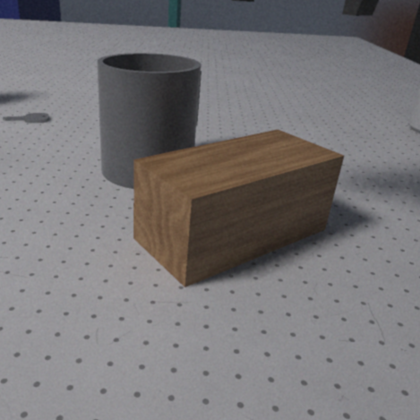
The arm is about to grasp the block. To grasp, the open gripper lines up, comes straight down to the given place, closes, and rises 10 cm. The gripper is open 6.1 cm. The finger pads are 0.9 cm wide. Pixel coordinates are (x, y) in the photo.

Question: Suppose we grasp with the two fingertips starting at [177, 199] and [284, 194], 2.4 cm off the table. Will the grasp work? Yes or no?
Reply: No
